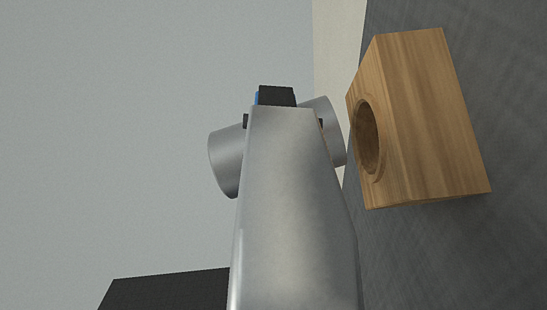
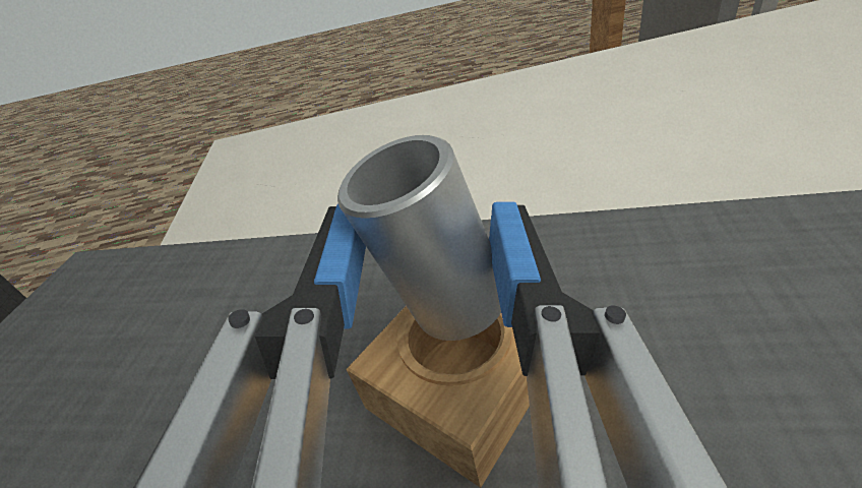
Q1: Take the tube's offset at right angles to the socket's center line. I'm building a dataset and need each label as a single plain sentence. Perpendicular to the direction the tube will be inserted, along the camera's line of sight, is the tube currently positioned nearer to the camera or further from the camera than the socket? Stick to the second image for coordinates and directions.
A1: It is positioned further from the camera.

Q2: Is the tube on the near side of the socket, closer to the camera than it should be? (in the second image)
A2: No

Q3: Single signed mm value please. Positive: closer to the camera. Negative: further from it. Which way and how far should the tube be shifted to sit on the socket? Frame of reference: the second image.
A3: 3.1

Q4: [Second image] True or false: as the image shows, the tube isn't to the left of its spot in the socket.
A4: True

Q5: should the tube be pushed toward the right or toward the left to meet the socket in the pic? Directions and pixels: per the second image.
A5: toward the left

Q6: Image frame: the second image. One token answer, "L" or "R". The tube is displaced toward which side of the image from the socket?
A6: R

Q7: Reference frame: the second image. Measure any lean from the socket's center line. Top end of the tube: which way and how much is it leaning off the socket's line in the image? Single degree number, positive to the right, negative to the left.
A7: -12°

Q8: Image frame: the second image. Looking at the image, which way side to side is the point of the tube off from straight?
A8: Right

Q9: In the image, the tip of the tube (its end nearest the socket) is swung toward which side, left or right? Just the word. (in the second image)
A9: right

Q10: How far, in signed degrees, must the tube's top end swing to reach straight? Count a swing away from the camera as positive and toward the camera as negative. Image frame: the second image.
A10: +2°
